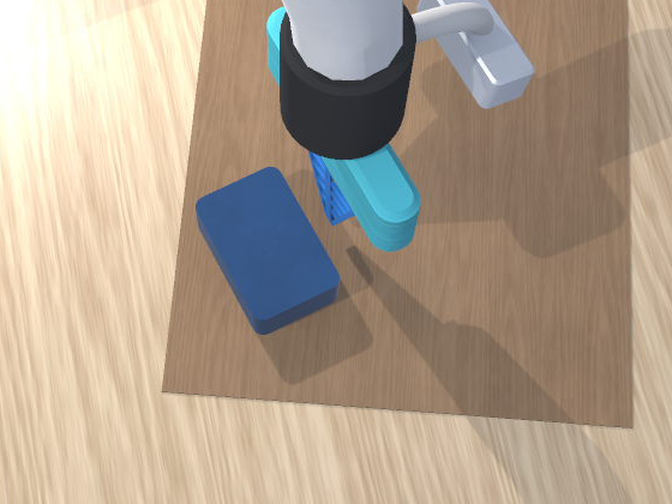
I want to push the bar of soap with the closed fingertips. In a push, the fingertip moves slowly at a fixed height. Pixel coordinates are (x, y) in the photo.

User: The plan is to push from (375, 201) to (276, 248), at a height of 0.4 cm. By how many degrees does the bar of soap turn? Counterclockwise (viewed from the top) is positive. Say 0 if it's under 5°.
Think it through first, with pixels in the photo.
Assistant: In the photo, it goes mostly left.
The center of mass is at (267, 250). Projected to the push's height, it's at (267, 255).
The push's line passes through the center of mass.
Pushing left, through the center of mass, slides it with almost no turn.
Answer: 0
